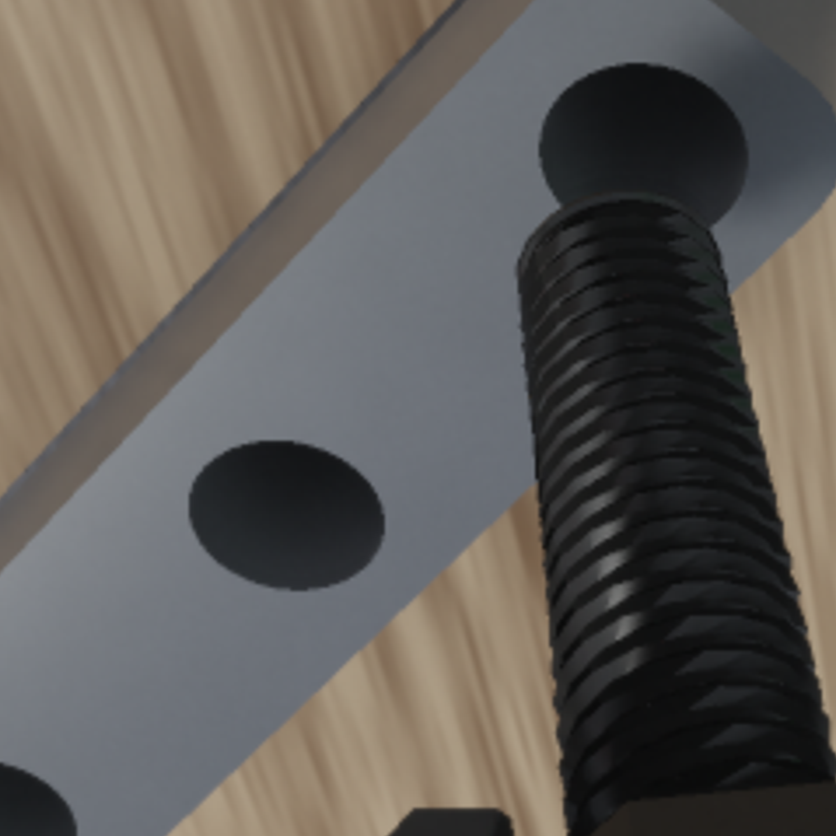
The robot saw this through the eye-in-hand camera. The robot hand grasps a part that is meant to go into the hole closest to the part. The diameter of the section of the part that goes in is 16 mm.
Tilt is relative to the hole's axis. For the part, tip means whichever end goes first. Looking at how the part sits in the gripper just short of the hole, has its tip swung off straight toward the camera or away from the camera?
Its tip has swung 6° toward the camera.
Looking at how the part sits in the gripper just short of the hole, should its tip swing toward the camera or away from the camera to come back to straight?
Its tip should swing 6° away from the camera.
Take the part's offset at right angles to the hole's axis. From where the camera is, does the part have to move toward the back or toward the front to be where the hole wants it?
front
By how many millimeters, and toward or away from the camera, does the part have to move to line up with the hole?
4 mm toward the camera.
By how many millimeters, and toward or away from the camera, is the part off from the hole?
4 mm away from the camera.
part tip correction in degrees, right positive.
16
